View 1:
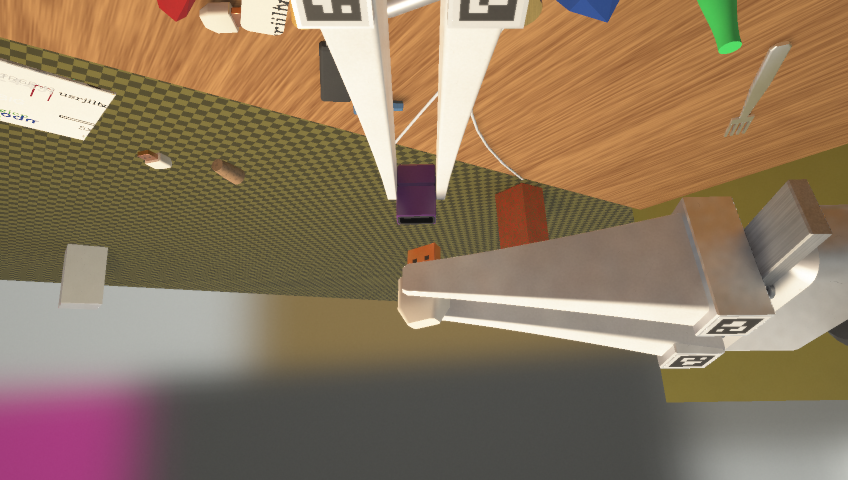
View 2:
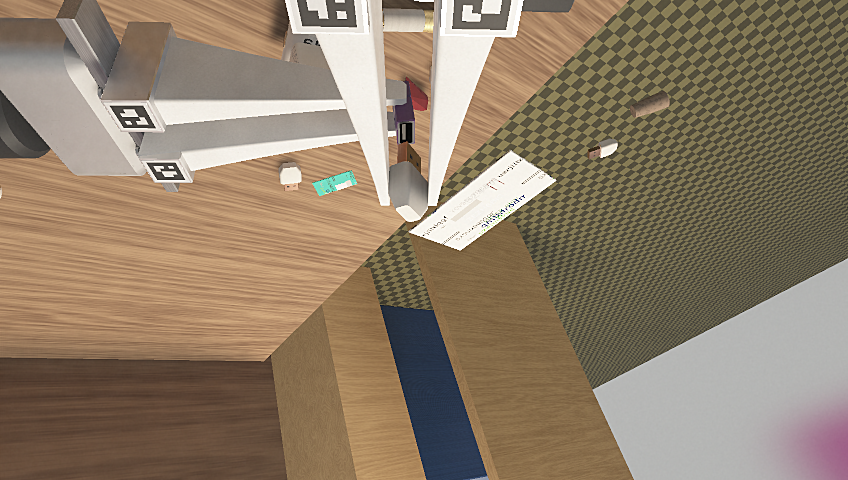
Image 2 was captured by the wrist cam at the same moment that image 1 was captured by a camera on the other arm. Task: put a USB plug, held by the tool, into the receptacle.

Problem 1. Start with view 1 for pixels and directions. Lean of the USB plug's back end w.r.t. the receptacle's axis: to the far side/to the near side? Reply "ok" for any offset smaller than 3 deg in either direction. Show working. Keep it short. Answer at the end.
If it were straight, the USB plug would be seen about 67° from end-on
It's seen about 60° from end-on
Its back end leans 67 - 60 = 7° to the near side, so its leading end points to the far side
So: near side

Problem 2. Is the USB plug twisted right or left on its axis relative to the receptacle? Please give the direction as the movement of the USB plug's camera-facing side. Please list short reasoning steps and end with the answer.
Across its leading end, its midline runs from (410, 252) to (437, 244)
Matched to the receptacle, that would run from (408, 249) to (439, 248)
So it's rolled about 29° left
So: left

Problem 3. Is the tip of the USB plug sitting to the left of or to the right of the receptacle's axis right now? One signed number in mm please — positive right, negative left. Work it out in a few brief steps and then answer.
Leading end at (423, 248), receptacle at (416, 220)
Gap along the axis ≈ 12.1 mm
Pushed straight in, it lands at (423, 220)
Its miss has a component of 7.4 px right
Scale that way ≈ 2.58 px/mm
Offset = 7.4 / 2.58 = 2.9 mm
So: +2.9

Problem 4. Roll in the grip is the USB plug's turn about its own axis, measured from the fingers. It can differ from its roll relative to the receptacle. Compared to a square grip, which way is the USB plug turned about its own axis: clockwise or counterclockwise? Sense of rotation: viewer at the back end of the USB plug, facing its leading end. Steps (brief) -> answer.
Across its leading end, its midline runs from (410, 252) to (437, 244)
Square in the fingers, that would run from (408, 249) to (439, 248)
So it's rolled about 29° counterclockwise
So: counterclockwise

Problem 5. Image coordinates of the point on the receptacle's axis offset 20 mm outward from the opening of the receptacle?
(416, 268)

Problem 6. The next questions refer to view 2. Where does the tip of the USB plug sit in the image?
(409, 151)

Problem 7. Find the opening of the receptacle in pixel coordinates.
(406, 133)

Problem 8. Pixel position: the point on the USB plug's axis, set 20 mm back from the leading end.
(408, 191)

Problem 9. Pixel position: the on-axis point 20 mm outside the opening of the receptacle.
(411, 171)

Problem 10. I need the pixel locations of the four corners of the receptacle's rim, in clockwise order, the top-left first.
(399, 123), (412, 122), (412, 142), (400, 143)

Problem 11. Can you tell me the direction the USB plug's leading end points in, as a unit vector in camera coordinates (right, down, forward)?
[0.00, -0.87, 0.50]

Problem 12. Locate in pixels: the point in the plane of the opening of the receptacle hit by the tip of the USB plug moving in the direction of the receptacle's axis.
(406, 128)

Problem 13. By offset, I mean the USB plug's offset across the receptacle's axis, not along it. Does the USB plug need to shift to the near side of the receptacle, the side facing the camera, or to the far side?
far
